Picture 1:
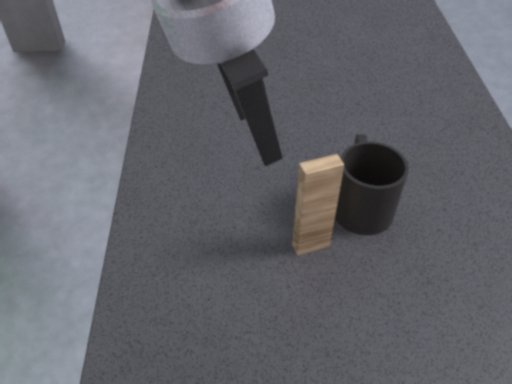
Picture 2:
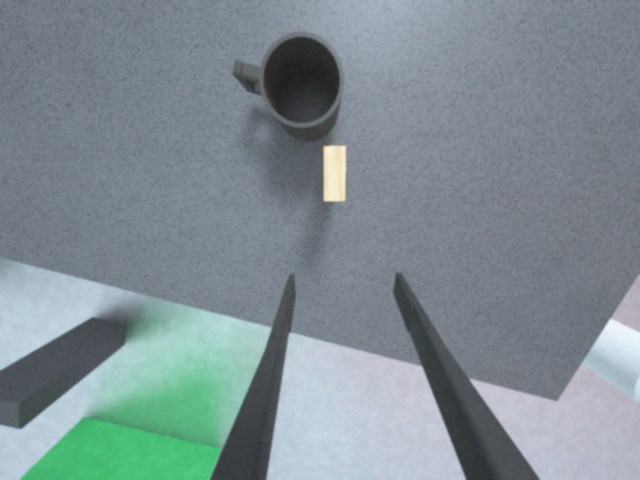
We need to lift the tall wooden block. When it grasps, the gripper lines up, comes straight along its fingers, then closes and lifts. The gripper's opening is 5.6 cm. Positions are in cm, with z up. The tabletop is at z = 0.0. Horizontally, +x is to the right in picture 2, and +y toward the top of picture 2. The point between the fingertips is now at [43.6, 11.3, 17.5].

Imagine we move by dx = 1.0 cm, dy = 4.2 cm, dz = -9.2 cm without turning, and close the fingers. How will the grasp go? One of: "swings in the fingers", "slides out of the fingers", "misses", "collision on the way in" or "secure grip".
secure grip
